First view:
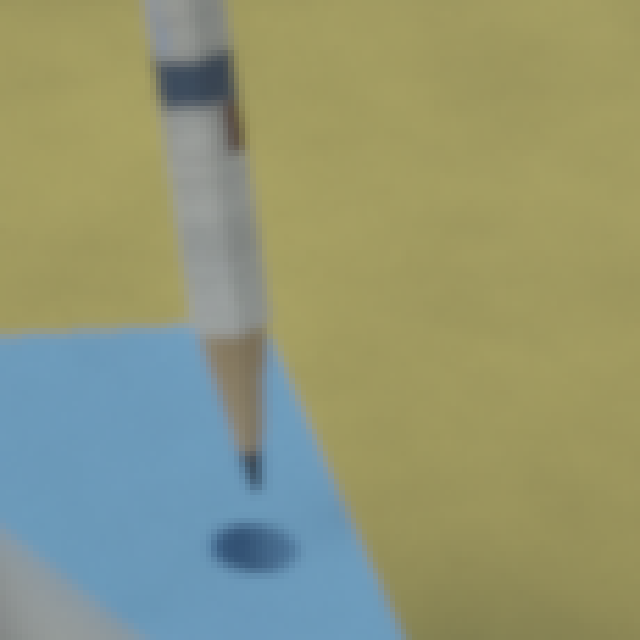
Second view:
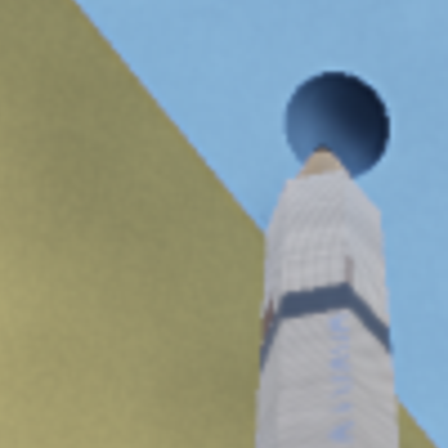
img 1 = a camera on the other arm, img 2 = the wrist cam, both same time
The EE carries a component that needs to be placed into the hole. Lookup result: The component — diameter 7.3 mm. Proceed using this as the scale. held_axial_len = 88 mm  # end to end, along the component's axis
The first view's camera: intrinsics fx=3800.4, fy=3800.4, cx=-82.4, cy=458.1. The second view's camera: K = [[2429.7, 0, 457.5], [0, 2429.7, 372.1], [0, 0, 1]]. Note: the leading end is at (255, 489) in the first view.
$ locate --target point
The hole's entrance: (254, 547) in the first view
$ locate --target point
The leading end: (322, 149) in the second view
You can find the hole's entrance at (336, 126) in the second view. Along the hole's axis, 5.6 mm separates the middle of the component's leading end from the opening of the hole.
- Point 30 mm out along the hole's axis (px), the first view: (280, 248)
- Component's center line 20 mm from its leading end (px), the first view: (223, 270)
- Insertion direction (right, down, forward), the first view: [-0.02, 0.84, 0.54]
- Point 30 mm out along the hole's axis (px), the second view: (197, 221)
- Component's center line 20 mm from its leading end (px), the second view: (323, 247)
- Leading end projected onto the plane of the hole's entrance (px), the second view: (344, 134)
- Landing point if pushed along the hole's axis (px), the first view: (251, 543)
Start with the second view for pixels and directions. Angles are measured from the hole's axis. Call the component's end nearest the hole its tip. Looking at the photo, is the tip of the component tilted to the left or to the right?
To the left.
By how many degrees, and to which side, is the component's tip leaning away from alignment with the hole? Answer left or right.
16 degrees, left
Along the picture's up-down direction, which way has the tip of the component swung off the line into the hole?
Upward
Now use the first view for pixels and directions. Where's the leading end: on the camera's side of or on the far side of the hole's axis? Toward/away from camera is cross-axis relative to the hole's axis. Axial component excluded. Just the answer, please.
Far side
